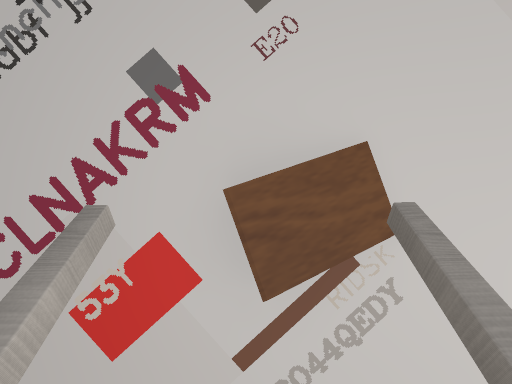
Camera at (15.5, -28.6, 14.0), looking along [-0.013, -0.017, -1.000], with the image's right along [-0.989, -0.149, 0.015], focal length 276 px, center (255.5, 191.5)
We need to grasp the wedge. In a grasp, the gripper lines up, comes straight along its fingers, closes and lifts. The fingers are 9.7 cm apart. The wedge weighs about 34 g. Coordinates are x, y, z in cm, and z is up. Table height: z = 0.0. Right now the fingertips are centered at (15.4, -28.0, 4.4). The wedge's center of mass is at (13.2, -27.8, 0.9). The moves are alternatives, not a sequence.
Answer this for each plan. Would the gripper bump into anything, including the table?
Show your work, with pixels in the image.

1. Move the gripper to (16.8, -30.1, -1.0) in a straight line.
Path of the gripper's tip: (252, 214) to (233, 164)
Height above the table: 4.4 cm to -1.0 cm
After 3.5 cm, a finger hits the wedge at (342, 187).
Answer: Yes

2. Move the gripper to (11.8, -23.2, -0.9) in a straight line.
Path of the gripper's tip: (252, 214) to (305, 304)
Height above the table: 4.4 cm to -0.9 cm
After 6.2 cm, a finger hits the table at (186, 297).
Answer: Yes
